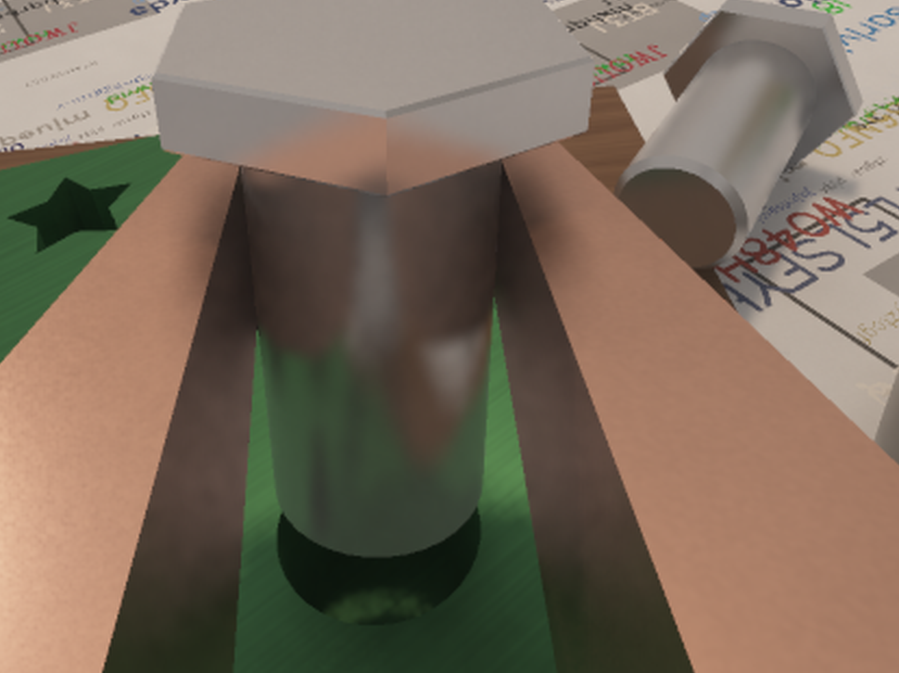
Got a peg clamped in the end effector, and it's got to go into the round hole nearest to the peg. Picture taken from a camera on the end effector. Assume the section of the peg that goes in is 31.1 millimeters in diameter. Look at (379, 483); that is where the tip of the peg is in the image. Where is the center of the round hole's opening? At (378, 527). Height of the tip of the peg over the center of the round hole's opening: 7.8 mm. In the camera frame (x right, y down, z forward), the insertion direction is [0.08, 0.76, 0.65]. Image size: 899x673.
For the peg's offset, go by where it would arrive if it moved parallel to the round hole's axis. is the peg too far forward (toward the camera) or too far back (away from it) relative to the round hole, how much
too far back, 2.3 mm
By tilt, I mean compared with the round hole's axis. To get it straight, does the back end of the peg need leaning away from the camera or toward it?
Toward the camera
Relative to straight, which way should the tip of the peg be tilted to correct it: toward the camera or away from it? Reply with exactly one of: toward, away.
away
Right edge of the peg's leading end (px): (467, 475)
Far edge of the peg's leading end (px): (369, 424)
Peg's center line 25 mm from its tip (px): (376, 350)
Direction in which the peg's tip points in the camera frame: [0.01, 0.86, 0.52]
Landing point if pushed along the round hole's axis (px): (383, 513)
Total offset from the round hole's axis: 2.5 mm
